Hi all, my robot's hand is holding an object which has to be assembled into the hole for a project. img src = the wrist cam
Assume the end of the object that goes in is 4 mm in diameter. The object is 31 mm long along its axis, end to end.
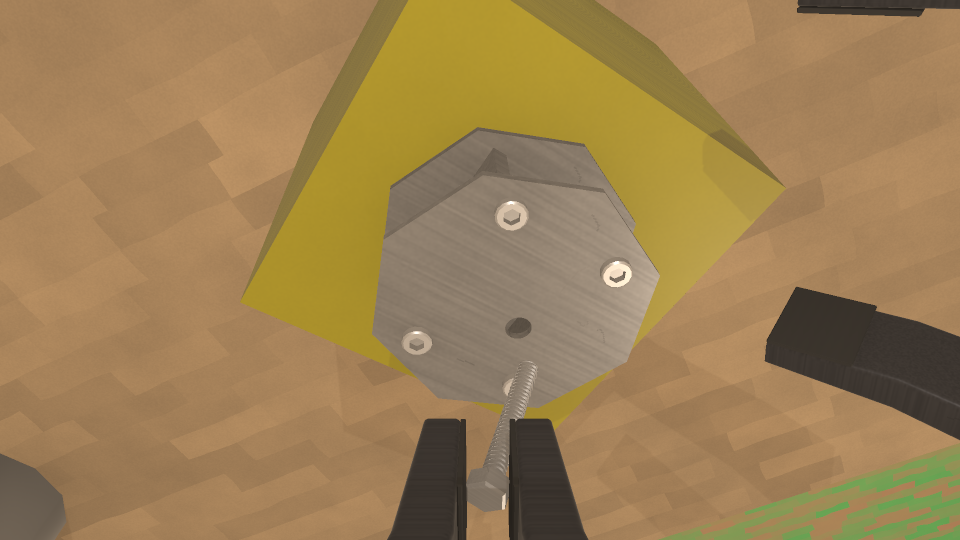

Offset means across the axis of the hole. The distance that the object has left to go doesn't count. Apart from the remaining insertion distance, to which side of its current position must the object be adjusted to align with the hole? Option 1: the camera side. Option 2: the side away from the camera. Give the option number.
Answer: 1

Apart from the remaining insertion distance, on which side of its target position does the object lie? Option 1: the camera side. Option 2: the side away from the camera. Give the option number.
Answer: 2

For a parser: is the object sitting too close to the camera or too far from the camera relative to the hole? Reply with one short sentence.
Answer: It is too far from the camera.

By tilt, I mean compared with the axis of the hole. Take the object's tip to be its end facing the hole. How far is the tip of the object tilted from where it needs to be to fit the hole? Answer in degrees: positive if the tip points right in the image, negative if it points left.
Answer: +18°

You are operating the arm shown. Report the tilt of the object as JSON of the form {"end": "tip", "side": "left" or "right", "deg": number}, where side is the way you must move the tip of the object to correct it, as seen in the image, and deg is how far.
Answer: {"end": "tip", "side": "left", "deg": 18}

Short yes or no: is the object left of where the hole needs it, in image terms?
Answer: No

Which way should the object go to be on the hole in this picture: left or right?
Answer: left

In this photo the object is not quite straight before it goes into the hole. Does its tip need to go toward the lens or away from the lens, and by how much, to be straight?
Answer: Toward the lens, 3°
